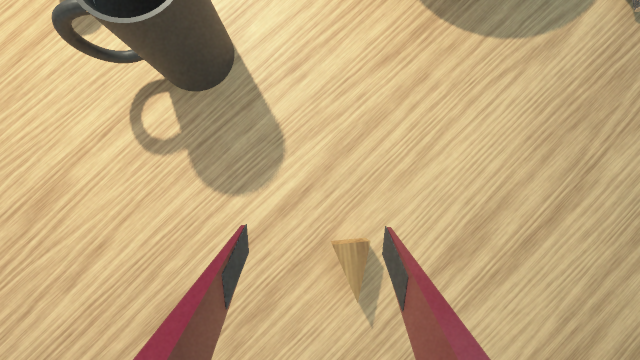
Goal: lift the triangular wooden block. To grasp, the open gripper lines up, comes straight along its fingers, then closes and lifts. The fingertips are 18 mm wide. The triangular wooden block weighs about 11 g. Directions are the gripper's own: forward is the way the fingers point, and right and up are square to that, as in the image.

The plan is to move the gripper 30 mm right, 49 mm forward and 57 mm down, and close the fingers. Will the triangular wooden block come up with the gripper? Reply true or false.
false

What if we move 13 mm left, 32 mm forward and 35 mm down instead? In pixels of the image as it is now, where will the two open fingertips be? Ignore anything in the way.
[242, 257] and [349, 258]

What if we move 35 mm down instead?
[252, 290] and [377, 292]

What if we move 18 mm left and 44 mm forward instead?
[236, 204] and [344, 205]

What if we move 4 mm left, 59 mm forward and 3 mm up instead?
[260, 192] and [361, 193]

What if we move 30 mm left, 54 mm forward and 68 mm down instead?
[231, 276] and [324, 277]

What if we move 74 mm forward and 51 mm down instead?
[271, 244] and [359, 245]

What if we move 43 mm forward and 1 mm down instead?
[262, 205] and [370, 207]

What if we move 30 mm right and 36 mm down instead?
[303, 292] and [428, 293]
